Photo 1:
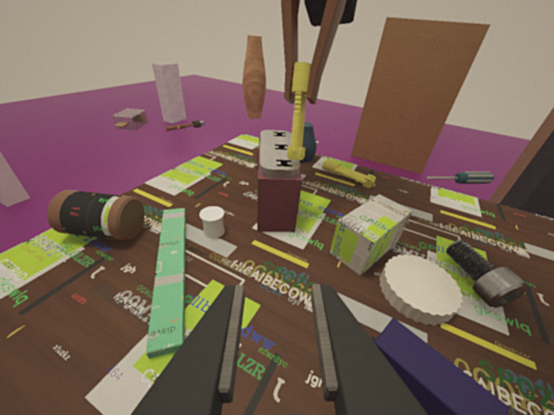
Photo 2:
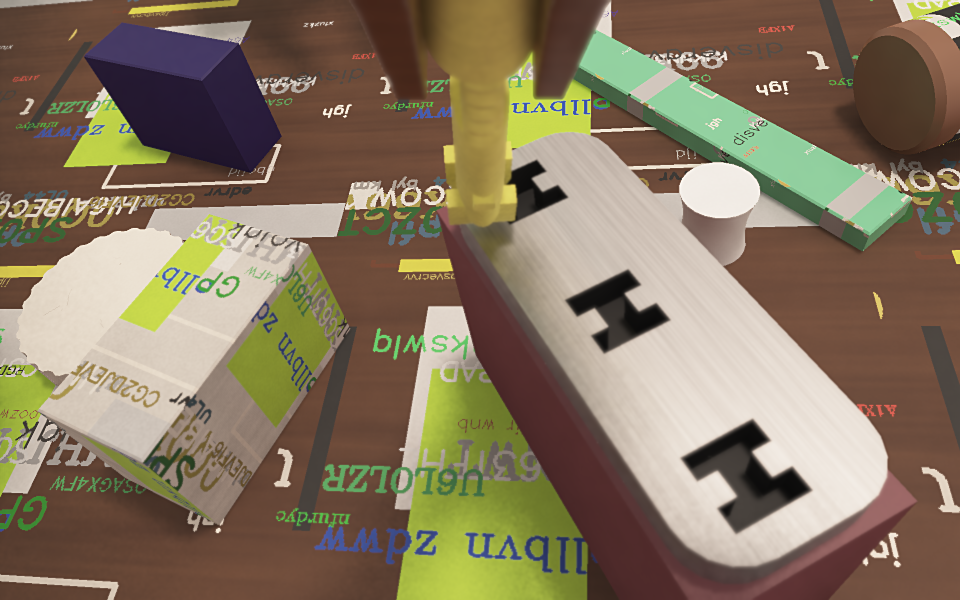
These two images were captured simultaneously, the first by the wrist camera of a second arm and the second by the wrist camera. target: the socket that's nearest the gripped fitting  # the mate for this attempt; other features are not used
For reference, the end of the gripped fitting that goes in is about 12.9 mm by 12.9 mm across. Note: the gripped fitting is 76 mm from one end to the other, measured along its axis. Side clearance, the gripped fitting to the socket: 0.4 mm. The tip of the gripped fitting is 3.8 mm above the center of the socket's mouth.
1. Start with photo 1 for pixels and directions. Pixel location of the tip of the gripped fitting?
[295, 159]
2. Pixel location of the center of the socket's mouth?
[284, 163]
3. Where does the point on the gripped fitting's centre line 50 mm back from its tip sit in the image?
[300, 99]
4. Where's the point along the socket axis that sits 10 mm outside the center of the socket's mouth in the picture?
[285, 152]
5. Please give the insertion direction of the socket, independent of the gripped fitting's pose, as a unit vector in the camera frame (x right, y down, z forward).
[-0.07, 0.80, 0.60]
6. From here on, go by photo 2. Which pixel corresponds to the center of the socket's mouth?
[523, 191]
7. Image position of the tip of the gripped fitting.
[479, 198]
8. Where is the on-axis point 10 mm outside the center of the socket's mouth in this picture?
[519, 155]
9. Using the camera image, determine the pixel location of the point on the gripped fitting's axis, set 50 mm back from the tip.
[479, 42]
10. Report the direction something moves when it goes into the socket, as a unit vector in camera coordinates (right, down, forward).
[0.14, 0.59, 0.79]
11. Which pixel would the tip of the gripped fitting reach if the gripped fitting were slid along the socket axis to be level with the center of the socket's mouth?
[482, 211]
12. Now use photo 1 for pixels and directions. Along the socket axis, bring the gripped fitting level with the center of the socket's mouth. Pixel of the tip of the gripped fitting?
[295, 163]
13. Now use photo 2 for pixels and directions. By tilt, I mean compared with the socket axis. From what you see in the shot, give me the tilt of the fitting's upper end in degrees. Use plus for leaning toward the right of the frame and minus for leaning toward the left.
5.7°
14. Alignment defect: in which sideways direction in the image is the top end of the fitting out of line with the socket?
Right
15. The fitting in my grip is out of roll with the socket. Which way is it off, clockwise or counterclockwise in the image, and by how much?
Clockwise, by 23.0°.
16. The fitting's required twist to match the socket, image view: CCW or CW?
CCW
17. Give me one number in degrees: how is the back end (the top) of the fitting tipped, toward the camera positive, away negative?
+20.1°
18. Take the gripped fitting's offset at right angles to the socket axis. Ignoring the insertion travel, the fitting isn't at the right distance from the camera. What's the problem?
It's too close to the camera.
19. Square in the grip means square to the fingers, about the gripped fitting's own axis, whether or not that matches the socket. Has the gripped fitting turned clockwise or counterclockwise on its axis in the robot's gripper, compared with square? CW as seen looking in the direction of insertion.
counterclockwise
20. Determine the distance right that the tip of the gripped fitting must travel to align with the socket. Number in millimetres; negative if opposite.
9
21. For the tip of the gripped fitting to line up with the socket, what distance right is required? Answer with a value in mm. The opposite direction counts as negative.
9
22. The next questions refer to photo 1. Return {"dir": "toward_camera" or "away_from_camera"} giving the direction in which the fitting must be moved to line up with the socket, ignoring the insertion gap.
{"dir": "toward_camera"}
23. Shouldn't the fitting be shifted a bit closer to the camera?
Yes
